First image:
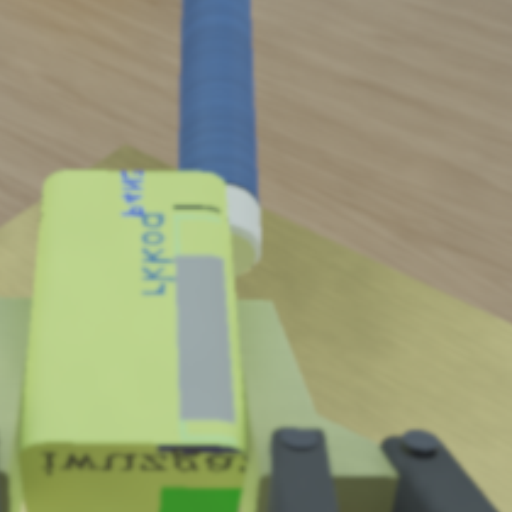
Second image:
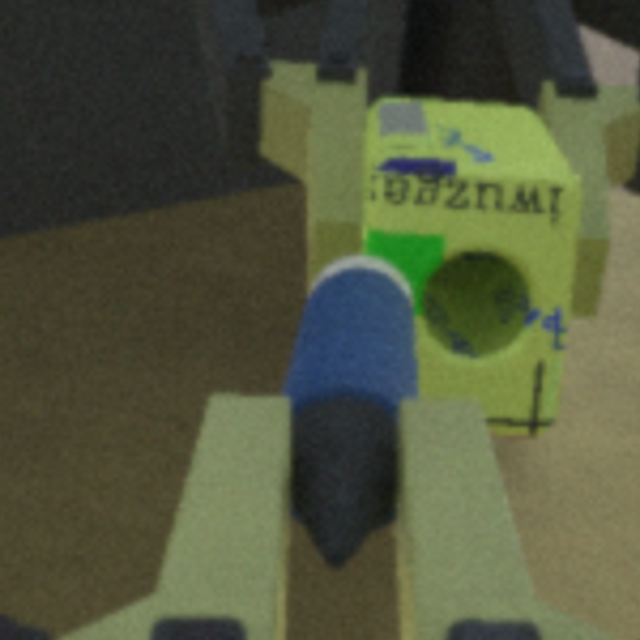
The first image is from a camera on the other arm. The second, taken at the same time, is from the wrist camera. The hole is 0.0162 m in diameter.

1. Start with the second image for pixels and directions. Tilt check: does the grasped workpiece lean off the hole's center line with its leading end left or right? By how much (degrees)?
Right, 1°

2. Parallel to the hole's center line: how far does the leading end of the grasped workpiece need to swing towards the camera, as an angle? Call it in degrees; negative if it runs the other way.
5

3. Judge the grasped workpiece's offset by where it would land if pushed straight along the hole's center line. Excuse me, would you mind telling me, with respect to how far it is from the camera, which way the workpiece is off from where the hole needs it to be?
Too near the camera

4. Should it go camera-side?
No.

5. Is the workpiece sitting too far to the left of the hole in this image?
Yes

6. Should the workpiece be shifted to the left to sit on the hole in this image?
No

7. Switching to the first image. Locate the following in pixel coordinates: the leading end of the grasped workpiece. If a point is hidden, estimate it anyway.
(218, 256)

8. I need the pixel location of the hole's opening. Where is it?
(125, 255)

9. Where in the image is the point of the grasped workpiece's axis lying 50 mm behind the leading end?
(216, 75)

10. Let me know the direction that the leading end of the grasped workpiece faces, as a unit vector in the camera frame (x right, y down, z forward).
[-0.05, 0.83, -0.55]

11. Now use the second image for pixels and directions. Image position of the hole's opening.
(476, 307)

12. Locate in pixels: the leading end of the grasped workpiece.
(360, 308)

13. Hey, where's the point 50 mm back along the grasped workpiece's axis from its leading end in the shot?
(352, 385)

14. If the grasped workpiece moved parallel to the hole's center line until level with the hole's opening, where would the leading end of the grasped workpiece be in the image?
(360, 306)

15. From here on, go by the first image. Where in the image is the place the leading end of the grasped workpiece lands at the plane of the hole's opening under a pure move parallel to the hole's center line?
(218, 260)
